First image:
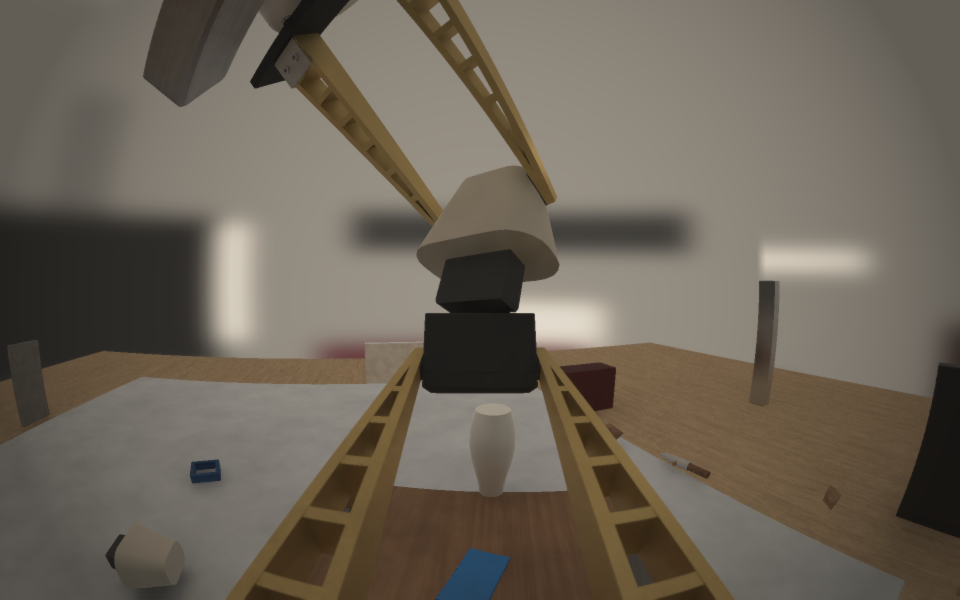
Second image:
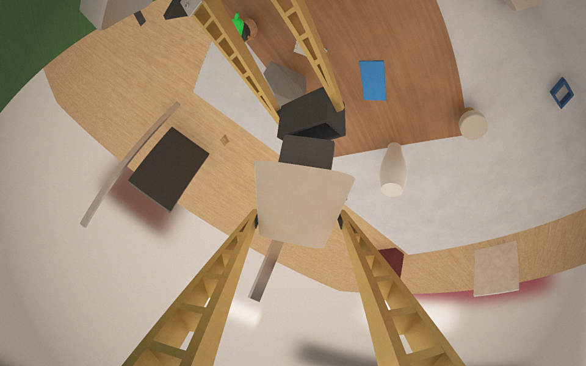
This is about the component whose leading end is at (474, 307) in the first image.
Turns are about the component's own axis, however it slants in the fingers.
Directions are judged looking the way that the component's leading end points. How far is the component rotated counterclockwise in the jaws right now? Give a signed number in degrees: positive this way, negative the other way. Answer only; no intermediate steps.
9
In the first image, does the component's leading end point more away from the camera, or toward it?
Toward
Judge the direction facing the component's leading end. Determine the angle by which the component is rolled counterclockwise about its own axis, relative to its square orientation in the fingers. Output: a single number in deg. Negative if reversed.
-9
